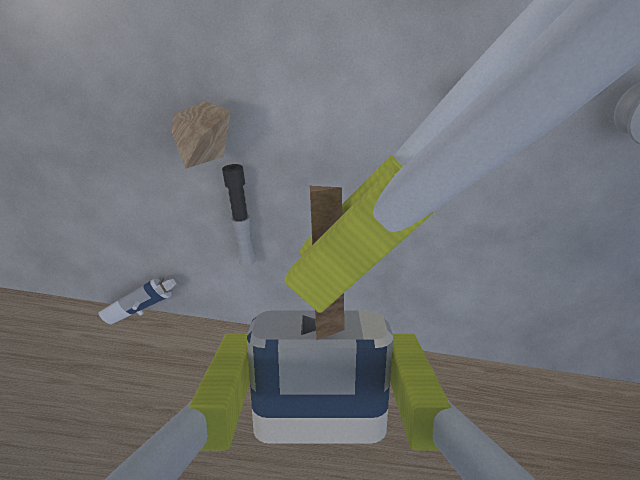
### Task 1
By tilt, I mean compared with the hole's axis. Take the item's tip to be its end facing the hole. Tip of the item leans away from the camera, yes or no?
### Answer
No
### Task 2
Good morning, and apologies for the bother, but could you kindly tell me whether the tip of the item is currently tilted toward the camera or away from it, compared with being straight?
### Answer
Toward
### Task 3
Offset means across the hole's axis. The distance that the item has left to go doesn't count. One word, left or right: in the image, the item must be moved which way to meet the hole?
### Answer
left
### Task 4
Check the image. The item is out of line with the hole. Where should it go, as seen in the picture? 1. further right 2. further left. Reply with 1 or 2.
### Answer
2
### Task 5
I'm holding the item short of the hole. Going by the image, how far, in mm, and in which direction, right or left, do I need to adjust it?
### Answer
4.3 mm, left
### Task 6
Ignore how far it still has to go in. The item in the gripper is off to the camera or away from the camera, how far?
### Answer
To the camera, 5.7 mm.
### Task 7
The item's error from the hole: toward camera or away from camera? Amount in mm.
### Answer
Toward camera, 5.7 mm.
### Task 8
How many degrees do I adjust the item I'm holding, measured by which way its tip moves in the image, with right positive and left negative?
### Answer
-2°
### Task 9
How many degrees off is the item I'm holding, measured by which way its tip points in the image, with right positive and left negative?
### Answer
2°
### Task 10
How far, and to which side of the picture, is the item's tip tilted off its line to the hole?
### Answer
2° to the right
